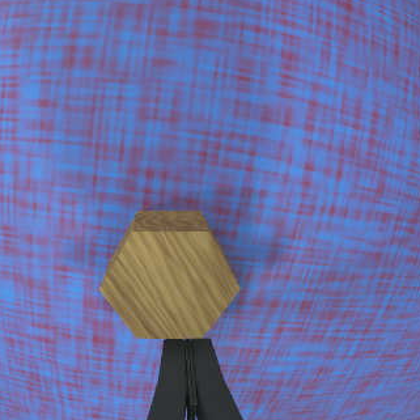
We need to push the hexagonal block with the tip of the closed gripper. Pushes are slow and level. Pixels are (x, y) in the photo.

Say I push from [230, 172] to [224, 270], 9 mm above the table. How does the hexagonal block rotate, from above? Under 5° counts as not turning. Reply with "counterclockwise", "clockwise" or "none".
clockwise
